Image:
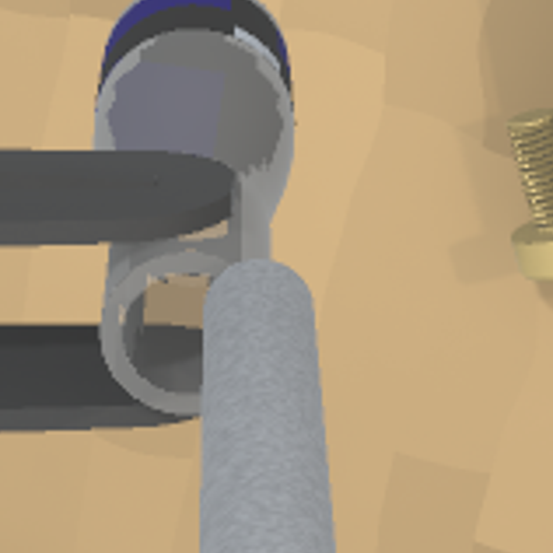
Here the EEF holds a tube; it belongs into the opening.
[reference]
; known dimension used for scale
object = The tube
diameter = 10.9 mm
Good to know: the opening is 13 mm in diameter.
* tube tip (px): x=258, y=310
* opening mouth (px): x=187, y=334
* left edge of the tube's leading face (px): x=203, y=310
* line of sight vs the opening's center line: 22 degrees
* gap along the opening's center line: 2.1 mm
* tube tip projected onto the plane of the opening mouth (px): x=258, y=302
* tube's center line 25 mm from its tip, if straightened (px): x=262, y=414
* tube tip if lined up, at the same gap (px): x=187, y=342

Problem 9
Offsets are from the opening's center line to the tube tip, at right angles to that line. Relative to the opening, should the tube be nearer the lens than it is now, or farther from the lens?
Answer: Farther

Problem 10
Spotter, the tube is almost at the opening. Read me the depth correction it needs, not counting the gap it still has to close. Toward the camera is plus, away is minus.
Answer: -3.4 mm

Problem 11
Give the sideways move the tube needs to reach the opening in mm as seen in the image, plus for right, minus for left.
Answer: -7.0 mm

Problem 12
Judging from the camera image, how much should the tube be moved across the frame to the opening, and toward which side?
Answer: 7.0 mm toward the left
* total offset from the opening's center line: 7.7 mm
